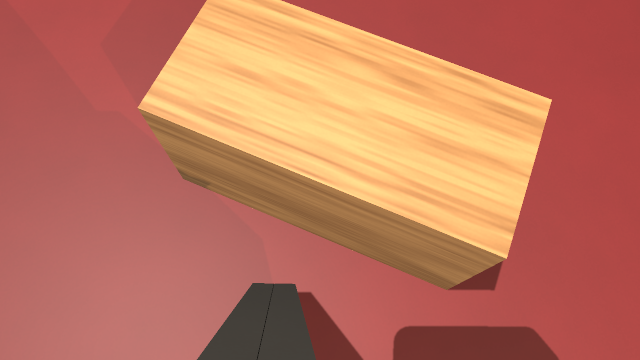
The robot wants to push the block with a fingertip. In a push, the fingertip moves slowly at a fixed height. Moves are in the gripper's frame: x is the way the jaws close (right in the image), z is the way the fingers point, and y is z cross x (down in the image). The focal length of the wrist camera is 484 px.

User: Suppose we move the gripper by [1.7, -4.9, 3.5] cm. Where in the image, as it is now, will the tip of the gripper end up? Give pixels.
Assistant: [327, 141]

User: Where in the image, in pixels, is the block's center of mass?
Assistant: [341, 144]

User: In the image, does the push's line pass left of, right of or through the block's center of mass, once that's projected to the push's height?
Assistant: Left of it

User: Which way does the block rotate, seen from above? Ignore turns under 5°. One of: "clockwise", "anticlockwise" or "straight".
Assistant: clockwise

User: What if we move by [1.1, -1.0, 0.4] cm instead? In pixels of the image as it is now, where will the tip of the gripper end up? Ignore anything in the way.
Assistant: [306, 271]
